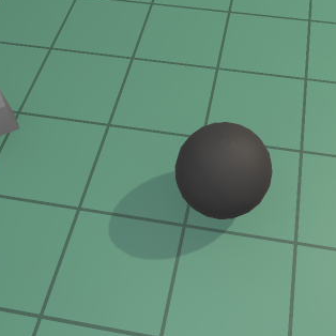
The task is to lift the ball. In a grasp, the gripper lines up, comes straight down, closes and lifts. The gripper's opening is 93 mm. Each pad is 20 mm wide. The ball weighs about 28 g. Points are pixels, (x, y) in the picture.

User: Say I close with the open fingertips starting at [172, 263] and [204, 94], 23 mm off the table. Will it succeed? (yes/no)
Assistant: yes
